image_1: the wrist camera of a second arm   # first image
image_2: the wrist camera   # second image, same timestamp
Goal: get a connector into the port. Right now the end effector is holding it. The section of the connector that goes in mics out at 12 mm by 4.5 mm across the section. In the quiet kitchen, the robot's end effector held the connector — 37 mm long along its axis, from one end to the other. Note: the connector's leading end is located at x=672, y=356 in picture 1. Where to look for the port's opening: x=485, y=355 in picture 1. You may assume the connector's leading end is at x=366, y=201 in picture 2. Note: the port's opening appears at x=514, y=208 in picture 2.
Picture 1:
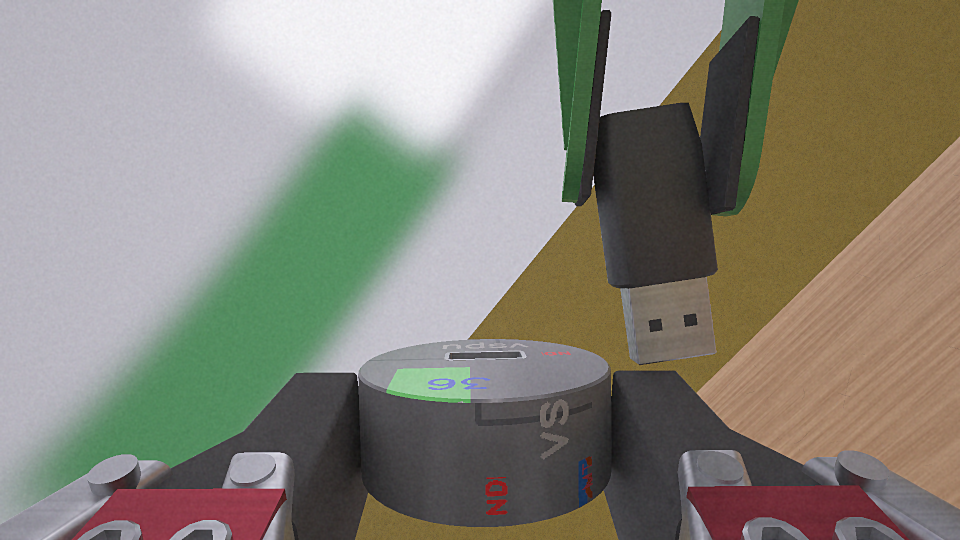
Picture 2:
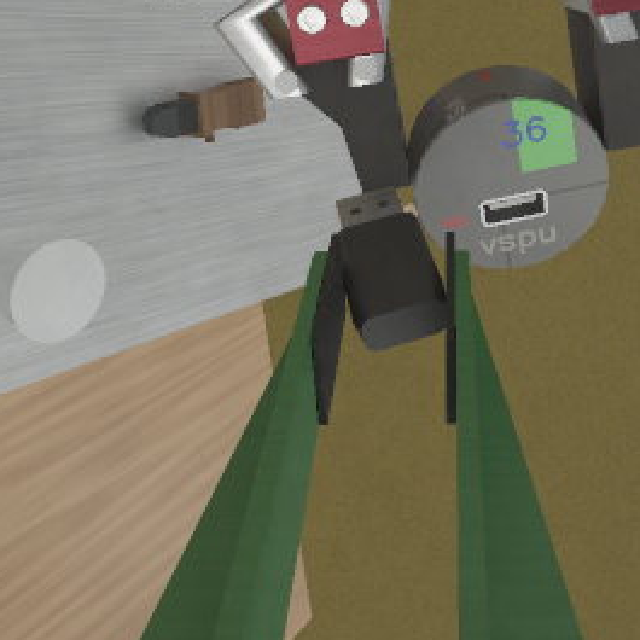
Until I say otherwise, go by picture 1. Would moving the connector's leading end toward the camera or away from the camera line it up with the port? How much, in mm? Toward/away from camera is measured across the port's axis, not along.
away, 3.6 mm

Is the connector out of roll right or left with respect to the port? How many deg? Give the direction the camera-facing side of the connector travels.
left, 1 degree

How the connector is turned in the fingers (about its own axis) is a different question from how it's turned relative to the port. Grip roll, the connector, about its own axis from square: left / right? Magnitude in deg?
right, 8 degrees

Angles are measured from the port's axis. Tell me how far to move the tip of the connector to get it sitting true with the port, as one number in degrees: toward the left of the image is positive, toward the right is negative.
7°
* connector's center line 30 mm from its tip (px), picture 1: x=646, y=163
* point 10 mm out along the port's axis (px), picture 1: x=484, y=297
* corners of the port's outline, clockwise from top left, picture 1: x=449, y=353, x=519, y=351, x=522, y=357, x=448, y=359
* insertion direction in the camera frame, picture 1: [0.02, 1.00, 0.06]
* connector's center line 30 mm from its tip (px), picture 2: x=396, y=296
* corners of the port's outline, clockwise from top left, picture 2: x=482, y=204, x=542, y=192, x=545, y=212, x=486, y=224
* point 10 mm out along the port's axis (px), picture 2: x=524, y=237
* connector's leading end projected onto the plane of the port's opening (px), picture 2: x=366, y=198
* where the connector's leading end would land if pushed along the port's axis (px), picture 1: x=672, y=364

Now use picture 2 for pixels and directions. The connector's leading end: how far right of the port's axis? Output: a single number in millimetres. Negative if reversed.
-28.6

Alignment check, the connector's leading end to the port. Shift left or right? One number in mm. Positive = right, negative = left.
28.6
